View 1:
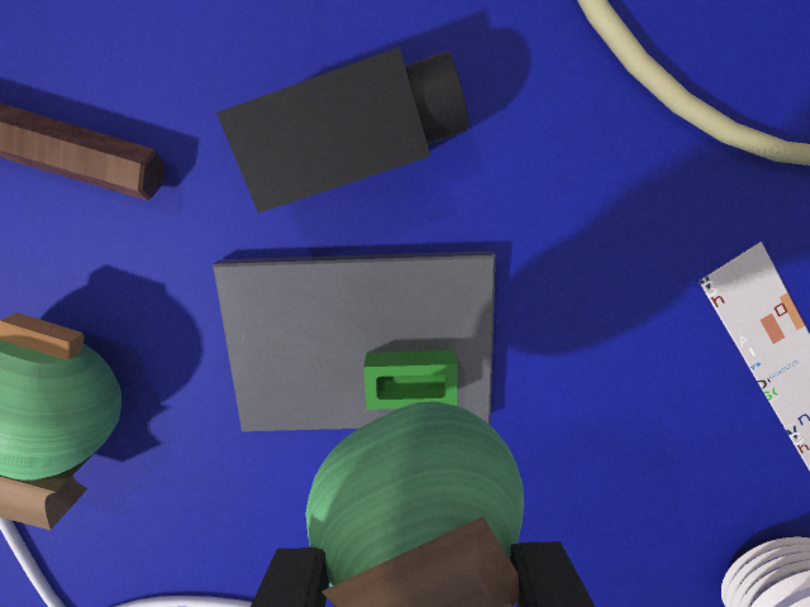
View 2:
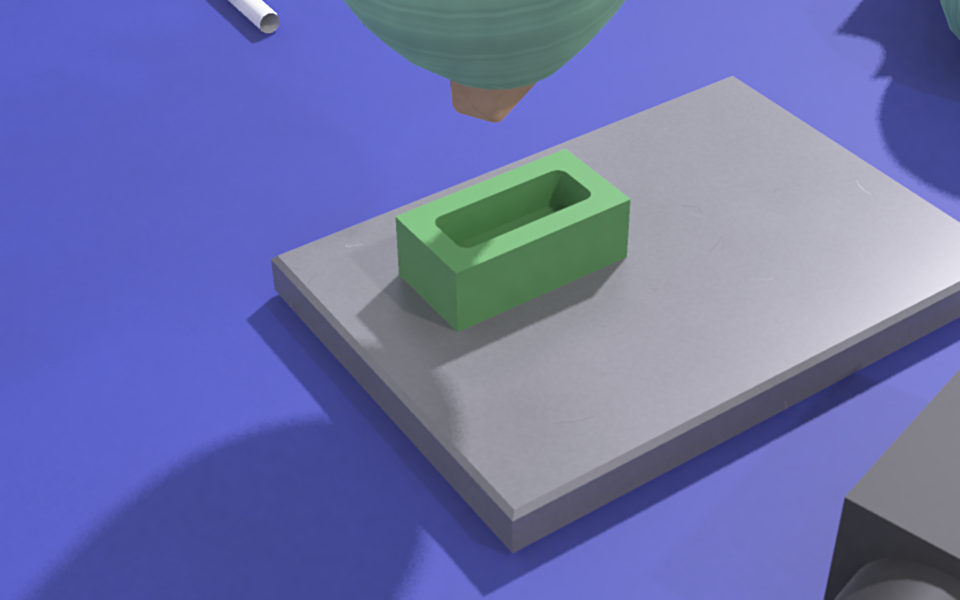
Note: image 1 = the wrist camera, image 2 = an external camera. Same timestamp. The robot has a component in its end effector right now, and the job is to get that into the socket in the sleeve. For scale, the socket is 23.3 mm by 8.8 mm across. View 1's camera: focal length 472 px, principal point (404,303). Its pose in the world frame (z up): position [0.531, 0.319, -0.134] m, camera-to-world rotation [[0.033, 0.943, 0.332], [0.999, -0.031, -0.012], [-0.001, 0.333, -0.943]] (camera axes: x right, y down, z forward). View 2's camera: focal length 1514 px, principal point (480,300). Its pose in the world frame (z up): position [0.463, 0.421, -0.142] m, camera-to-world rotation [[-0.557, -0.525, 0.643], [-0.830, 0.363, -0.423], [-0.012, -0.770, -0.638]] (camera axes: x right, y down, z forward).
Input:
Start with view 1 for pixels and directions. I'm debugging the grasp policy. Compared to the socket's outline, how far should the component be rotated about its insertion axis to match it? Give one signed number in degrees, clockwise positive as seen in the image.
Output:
26°

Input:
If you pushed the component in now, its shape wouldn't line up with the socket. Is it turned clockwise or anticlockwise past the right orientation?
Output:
It's turned anticlockwise past it.
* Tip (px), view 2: (513,77)

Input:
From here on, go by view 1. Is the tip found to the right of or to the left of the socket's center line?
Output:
Left

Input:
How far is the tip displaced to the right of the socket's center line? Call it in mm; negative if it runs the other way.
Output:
-2
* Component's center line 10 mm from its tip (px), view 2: (509,16)
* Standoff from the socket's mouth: 20 mm

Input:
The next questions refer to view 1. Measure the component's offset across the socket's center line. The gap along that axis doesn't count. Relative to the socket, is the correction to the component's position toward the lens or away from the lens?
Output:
Toward the lens

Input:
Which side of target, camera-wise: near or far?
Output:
Far.
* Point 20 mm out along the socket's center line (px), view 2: (514,89)
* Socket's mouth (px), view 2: (513,207)
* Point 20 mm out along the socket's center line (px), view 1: (411,421)
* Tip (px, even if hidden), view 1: (404,430)
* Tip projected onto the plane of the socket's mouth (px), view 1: (405,396)

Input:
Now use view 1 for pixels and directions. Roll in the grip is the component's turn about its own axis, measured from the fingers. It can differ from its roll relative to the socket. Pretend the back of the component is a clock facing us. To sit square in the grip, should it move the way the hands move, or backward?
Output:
It should move the way the hands move, 26°.

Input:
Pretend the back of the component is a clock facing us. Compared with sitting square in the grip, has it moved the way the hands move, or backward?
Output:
It has moved backward, 26°.

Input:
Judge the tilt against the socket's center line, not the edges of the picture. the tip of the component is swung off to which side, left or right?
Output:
left

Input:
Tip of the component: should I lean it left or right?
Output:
Right.
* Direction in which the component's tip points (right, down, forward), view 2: [0.07, 0.74, 0.67]
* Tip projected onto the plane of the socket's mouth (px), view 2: (513,192)
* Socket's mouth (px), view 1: (411,387)
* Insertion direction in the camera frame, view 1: [0.00, -0.33, 0.94]
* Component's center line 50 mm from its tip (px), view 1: (424,578)
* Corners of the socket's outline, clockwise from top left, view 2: (429,220), (560,167), (595,195), (463,250)

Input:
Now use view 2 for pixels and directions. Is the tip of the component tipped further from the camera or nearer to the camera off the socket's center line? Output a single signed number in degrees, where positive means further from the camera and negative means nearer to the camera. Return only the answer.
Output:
3

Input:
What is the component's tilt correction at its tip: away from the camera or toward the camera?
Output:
The tip needs 3° toward the camera.
